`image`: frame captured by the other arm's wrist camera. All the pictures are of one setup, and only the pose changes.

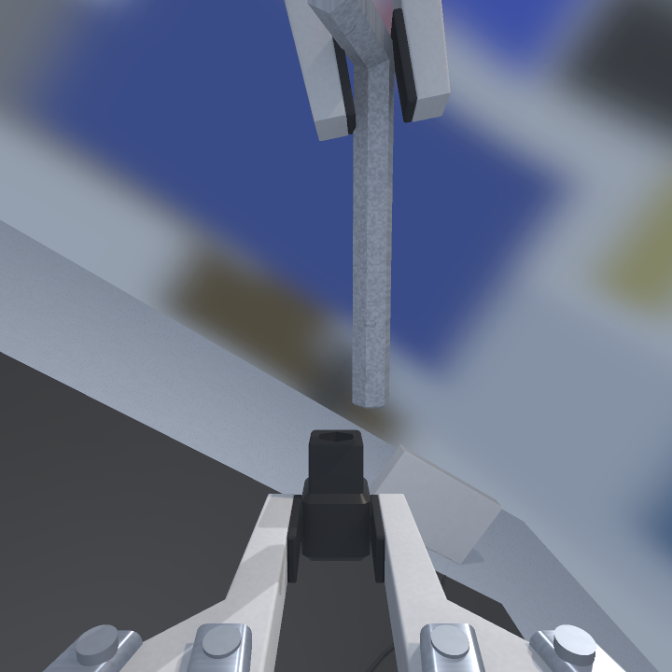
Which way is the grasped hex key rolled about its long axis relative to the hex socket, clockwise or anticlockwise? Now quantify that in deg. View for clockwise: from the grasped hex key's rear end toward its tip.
clockwise, 20°
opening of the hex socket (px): (335, 436)
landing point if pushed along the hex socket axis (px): (370, 444)

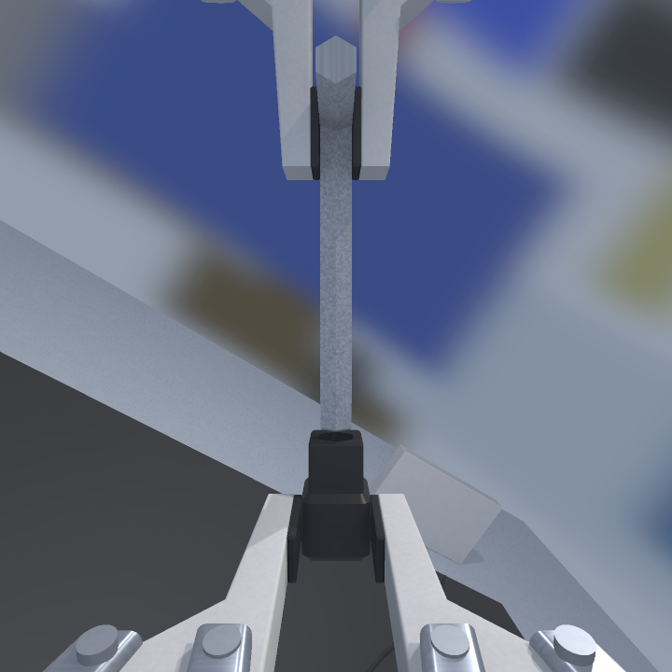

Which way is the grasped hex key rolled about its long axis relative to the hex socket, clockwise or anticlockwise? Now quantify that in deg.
0°
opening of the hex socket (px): (335, 436)
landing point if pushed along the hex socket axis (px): (335, 436)

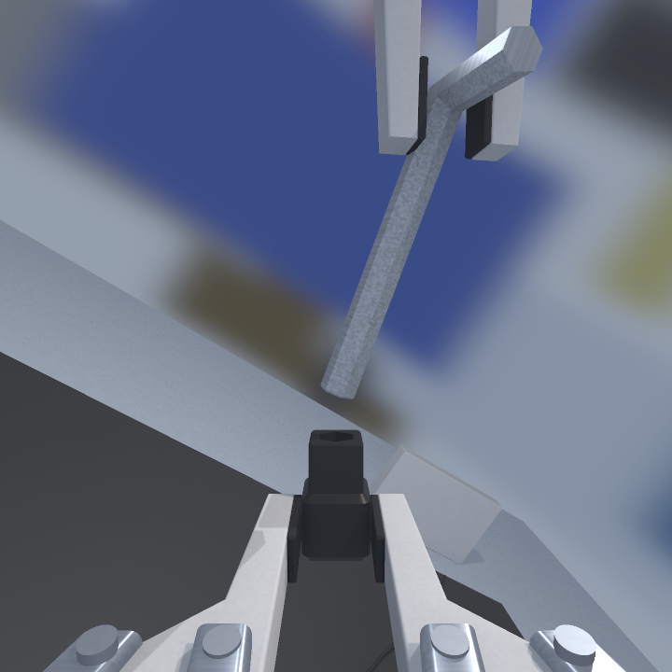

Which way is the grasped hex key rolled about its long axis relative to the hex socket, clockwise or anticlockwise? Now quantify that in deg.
anticlockwise, 18°
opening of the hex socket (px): (335, 436)
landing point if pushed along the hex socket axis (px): (336, 439)

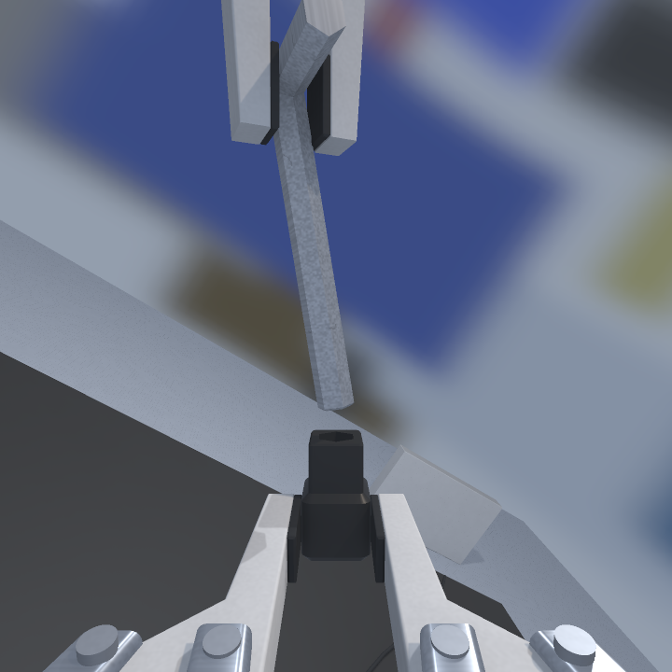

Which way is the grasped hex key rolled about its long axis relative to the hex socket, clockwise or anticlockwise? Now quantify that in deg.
anticlockwise, 23°
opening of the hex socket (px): (335, 436)
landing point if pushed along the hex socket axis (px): (336, 441)

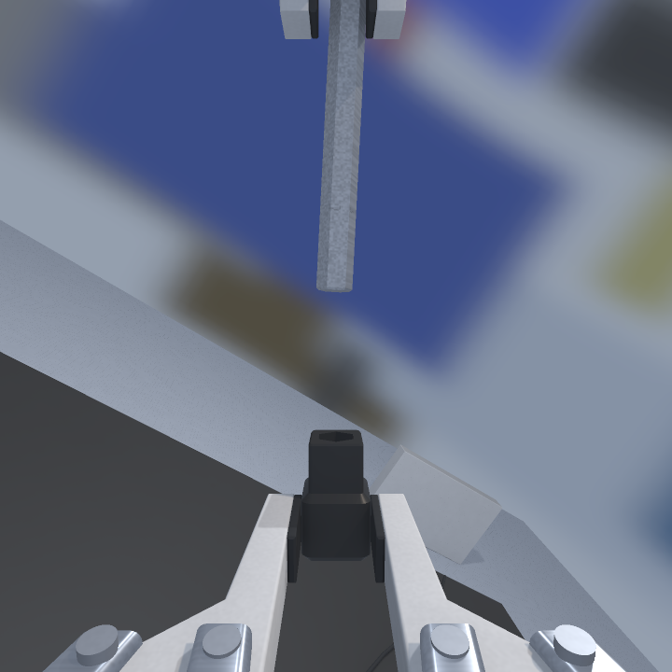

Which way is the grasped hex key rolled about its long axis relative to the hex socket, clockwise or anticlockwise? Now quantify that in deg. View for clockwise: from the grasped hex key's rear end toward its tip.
clockwise, 23°
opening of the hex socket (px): (335, 436)
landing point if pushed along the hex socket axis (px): (334, 438)

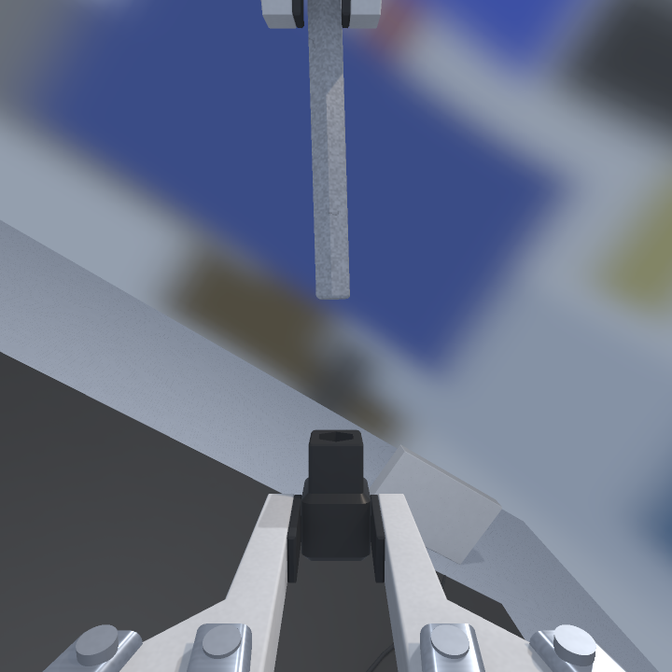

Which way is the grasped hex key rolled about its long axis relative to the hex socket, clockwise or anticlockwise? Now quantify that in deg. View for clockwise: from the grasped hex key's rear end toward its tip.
clockwise, 4°
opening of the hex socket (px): (335, 436)
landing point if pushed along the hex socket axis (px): (333, 442)

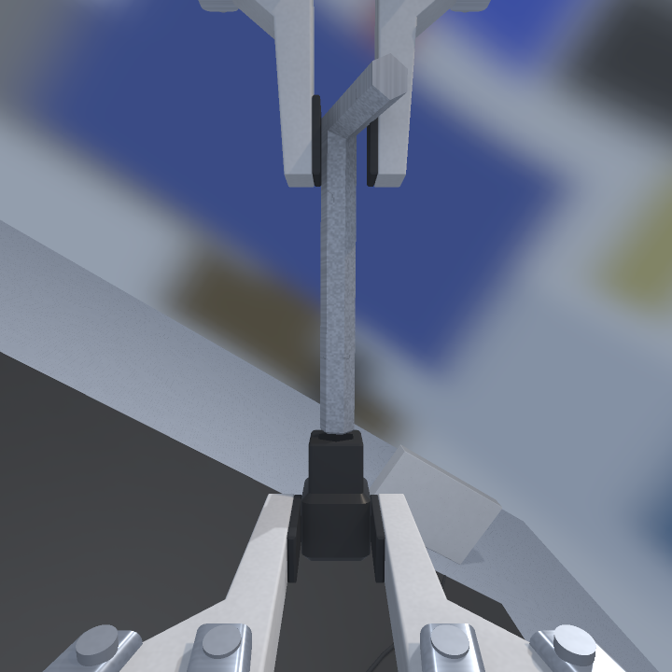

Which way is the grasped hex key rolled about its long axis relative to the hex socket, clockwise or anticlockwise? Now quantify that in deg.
anticlockwise, 22°
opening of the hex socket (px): (335, 436)
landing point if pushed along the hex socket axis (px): (336, 434)

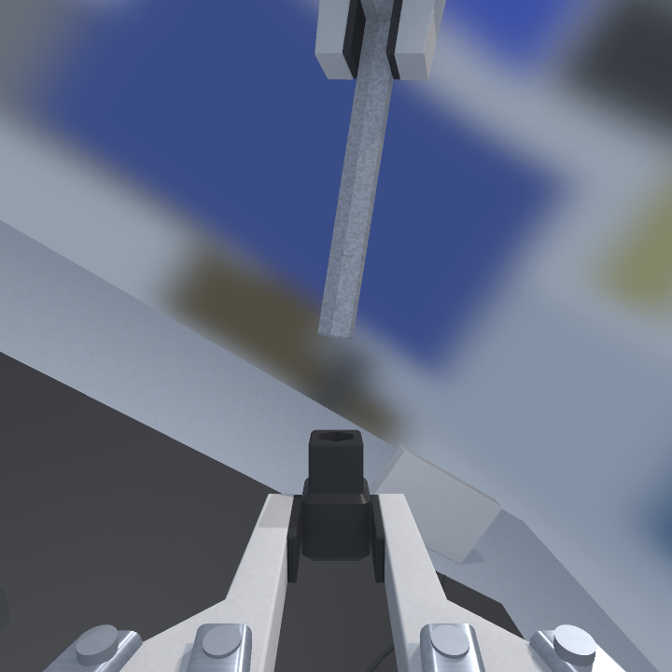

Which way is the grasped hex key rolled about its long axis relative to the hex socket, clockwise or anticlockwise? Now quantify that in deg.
clockwise, 15°
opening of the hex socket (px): (335, 436)
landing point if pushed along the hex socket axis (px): (335, 440)
